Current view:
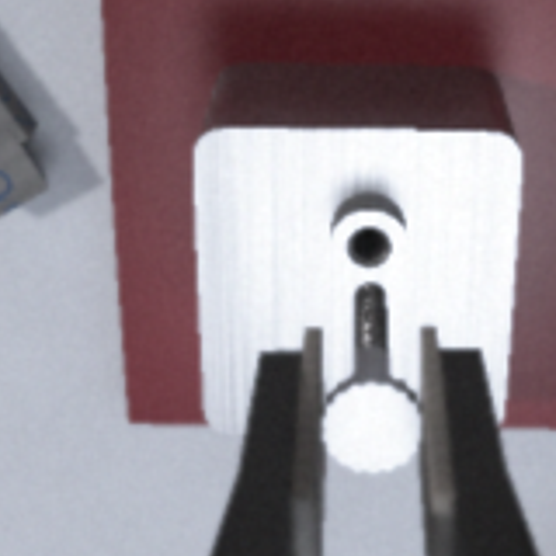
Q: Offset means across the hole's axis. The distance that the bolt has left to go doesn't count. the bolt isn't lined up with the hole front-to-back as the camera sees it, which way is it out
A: forward, toward the camera

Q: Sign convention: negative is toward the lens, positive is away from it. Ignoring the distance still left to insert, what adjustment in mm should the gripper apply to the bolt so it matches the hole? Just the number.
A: 7

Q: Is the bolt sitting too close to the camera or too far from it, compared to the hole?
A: Too close

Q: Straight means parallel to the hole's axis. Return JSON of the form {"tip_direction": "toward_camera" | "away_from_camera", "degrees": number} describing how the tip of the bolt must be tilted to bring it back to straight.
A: {"tip_direction": "toward_camera", "degrees": 2}

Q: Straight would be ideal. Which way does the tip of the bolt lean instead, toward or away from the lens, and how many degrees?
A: Away from the lens, 2°

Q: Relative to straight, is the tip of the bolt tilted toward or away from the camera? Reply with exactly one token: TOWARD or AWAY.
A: AWAY
